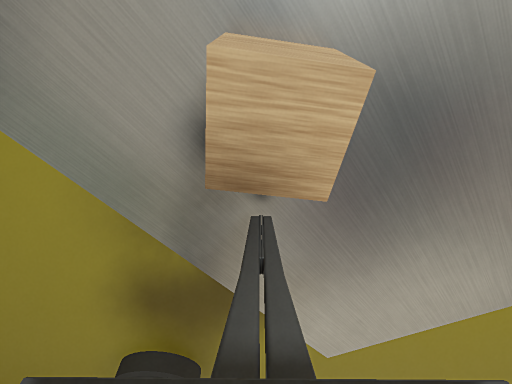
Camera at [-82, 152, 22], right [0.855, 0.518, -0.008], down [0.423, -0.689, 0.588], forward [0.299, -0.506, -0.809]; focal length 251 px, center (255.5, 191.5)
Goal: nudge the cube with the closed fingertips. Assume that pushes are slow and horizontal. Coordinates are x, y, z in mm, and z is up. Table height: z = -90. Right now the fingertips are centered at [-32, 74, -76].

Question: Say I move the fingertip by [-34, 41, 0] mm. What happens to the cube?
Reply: It slides, and turns clockwise by about 15° (seen from above).

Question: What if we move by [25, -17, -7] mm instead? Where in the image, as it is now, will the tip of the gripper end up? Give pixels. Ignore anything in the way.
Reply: [280, 247]

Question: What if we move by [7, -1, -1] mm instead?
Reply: [270, 227]

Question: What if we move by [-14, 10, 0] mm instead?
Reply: [247, 198]
